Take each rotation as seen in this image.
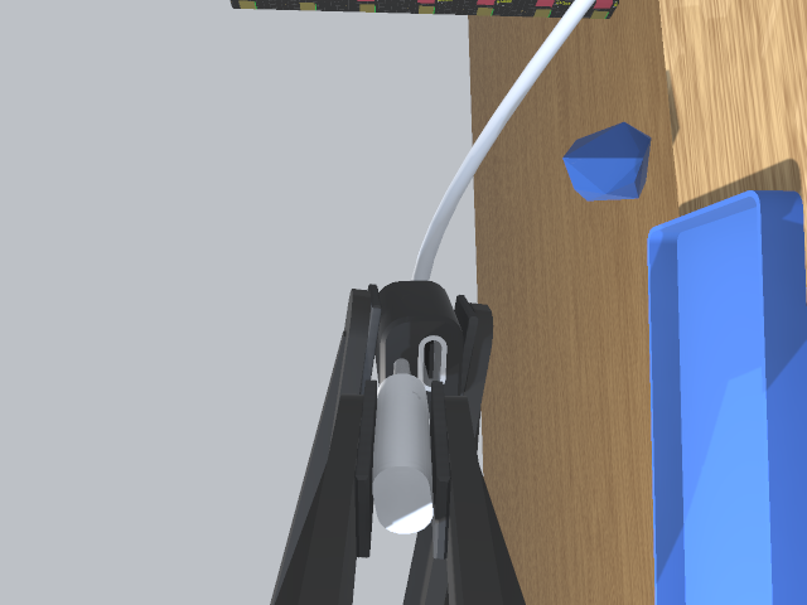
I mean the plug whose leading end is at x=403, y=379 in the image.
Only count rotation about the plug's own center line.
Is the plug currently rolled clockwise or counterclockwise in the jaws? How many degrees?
counterclockwise, 8°
